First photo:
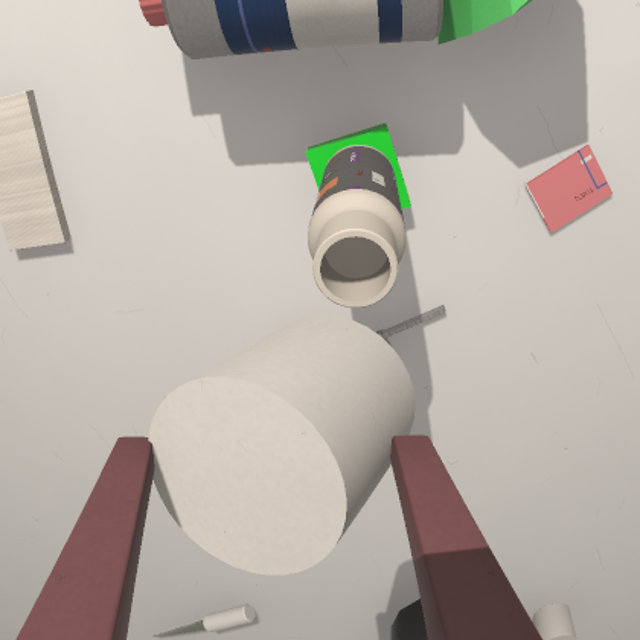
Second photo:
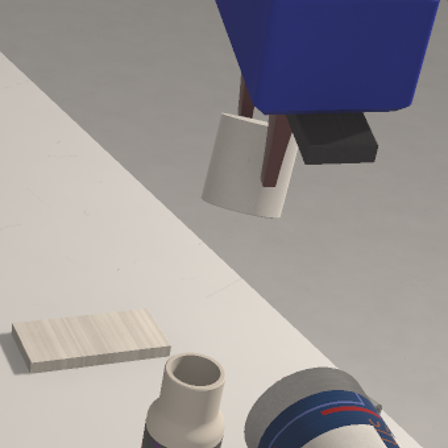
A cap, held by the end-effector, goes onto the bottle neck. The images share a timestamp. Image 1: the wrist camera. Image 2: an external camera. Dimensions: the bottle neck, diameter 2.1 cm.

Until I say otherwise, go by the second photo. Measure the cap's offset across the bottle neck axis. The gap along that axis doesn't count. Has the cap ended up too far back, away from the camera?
Yes
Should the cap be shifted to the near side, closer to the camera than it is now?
Yes
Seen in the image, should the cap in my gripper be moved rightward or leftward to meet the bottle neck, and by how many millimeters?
Leftward, 4.1 mm
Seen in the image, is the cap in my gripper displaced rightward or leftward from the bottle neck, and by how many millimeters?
Rightward, 4.1 mm
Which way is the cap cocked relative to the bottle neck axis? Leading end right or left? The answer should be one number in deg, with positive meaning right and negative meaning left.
-3
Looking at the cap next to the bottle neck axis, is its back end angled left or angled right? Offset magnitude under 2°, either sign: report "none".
Right
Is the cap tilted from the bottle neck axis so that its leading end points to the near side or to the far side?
Near side
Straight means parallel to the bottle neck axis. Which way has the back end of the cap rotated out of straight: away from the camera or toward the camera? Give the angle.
Away from the camera, 22°
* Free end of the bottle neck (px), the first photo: (355, 269)
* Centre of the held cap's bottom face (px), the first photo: (332, 397)
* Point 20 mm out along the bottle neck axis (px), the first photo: (353, 305)
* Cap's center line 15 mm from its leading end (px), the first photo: (287, 439)
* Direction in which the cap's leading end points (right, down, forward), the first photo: [0.48, -0.12, 0.87]
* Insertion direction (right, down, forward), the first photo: [0.17, -0.32, 0.93]
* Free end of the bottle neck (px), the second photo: (195, 370)
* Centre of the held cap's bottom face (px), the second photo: (240, 207)
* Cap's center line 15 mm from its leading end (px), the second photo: (252, 161)
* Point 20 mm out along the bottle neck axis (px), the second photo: (204, 322)
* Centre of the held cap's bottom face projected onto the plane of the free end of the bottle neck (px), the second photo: (208, 366)
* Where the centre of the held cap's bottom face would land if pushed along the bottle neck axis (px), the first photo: (346, 249)
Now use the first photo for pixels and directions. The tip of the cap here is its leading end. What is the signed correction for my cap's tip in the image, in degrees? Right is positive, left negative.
-19°
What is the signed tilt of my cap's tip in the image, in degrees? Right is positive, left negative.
19°
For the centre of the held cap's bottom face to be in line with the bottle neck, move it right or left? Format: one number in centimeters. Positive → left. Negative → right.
-0.24
